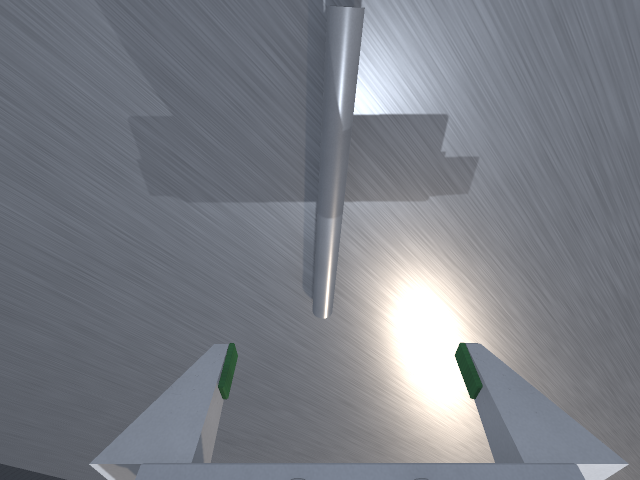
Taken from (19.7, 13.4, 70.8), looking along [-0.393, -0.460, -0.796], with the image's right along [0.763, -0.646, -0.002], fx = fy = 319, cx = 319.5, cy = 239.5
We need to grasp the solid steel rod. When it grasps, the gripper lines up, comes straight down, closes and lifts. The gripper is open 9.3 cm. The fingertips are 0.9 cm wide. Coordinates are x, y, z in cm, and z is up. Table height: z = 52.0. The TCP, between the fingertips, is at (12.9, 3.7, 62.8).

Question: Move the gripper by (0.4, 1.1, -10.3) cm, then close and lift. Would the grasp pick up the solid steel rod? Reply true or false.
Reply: true

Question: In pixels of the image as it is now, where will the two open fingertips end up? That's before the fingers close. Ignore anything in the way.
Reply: (259, 202) and (401, 201)

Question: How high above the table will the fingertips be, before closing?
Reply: 0.6 cm

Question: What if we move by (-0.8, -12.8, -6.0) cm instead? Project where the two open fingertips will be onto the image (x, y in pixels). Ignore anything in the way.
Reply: (373, 359) and (494, 359)

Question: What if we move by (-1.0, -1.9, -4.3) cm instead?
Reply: (265, 304) and (428, 304)

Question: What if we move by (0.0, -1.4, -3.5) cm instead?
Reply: (271, 303) and (446, 303)

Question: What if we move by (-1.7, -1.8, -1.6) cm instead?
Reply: (247, 349) and (430, 348)

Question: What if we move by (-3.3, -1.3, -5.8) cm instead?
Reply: (237, 298) and (385, 297)

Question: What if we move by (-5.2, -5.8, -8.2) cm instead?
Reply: (272, 315) and (391, 314)

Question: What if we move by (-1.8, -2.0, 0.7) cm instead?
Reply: (241, 396) and (445, 396)

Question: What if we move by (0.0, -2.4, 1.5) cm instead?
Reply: (273, 406) and (494, 406)
